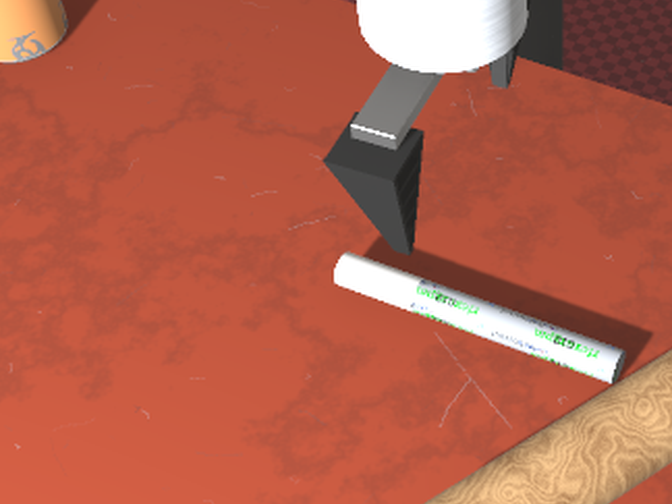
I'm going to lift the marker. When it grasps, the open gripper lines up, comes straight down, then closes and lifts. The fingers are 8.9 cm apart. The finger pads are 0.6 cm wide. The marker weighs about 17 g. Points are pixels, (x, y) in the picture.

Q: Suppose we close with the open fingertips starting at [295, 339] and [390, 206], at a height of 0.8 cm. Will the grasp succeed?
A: Yes.
